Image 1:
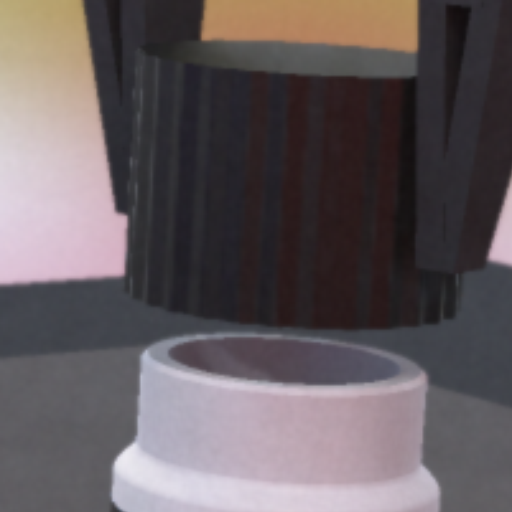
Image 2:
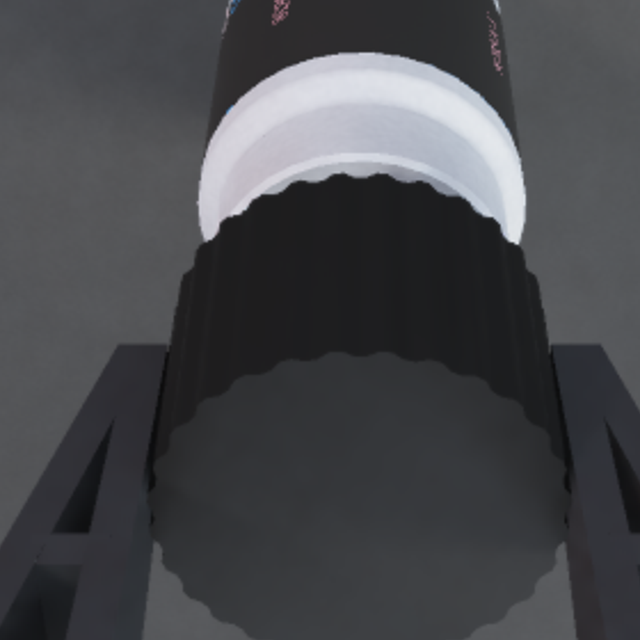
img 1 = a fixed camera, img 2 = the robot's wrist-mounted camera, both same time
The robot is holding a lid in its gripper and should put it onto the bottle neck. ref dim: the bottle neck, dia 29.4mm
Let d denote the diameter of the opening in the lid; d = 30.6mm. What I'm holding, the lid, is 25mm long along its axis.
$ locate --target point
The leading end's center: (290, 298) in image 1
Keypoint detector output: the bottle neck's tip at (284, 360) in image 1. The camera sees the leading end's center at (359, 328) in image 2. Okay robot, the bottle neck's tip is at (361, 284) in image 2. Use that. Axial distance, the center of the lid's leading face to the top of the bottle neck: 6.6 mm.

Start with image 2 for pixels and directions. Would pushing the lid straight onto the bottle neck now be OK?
Yes. It's lined up and straight, so slide it straight on.
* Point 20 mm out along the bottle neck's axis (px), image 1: (296, 170)
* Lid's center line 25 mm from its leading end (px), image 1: (305, 58)
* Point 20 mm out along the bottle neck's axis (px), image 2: (360, 420)
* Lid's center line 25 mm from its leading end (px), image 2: (359, 516)
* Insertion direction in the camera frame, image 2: [0.01, -0.59, 0.80]
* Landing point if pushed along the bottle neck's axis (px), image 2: (359, 286)
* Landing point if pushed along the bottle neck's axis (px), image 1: (286, 360)
